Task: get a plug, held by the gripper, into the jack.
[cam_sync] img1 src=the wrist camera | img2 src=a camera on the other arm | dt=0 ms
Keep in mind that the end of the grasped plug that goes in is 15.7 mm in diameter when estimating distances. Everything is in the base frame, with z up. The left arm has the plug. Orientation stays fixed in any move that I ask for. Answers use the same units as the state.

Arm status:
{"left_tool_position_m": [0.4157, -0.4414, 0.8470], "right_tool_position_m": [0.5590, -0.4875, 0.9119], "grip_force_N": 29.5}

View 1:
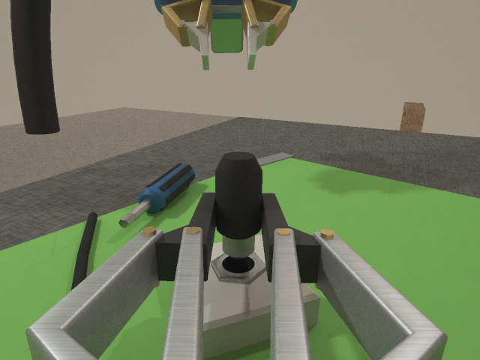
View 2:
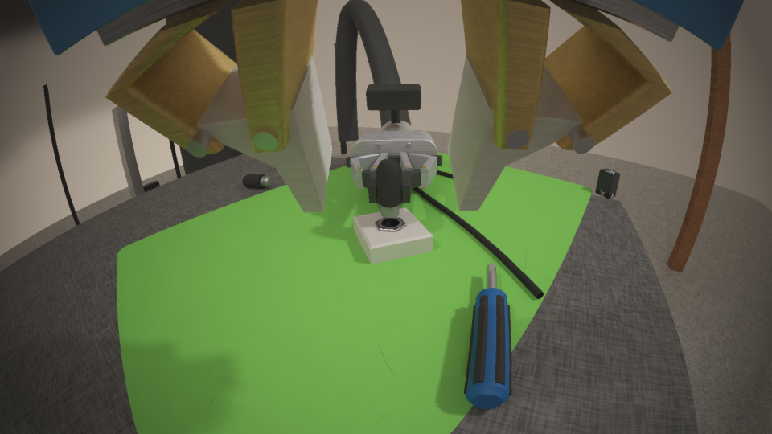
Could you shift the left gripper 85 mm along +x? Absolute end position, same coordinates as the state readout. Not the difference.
[0.5007, -0.4414, 0.8470]
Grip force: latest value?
29.5 N
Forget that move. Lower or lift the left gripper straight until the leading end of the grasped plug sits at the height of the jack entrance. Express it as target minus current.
[0.0000, 0.0000, -0.0063]
